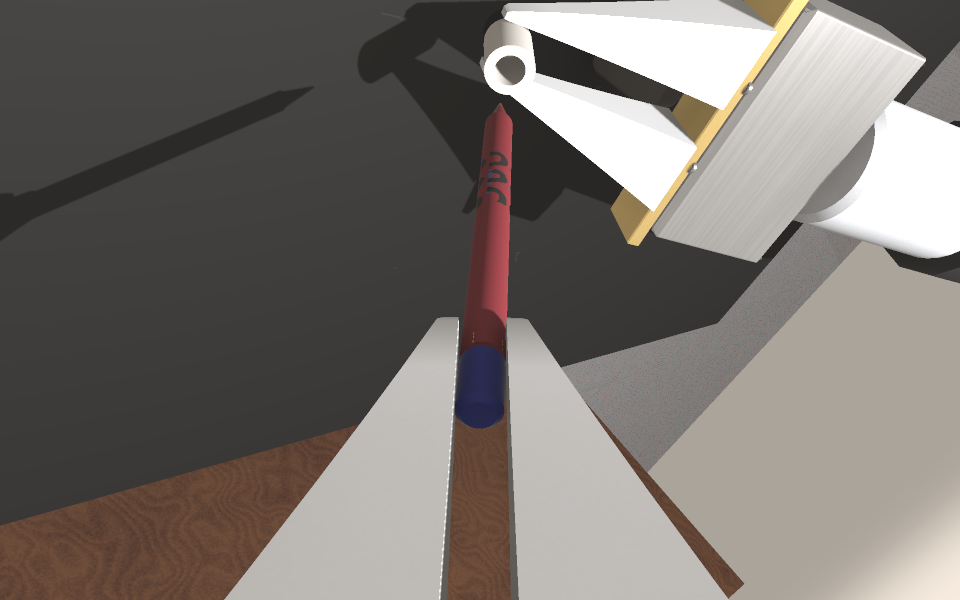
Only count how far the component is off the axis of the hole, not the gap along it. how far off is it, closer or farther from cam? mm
closer, 2.1 mm
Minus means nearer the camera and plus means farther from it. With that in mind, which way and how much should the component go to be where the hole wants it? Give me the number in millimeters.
+2.1 mm
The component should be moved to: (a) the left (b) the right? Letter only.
b
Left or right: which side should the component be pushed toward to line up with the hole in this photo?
right
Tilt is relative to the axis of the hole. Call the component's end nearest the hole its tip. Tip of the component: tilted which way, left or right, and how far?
2° to the right
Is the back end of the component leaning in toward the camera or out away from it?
toward
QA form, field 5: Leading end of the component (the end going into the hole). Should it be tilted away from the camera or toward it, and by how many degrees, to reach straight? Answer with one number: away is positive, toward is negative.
-6°
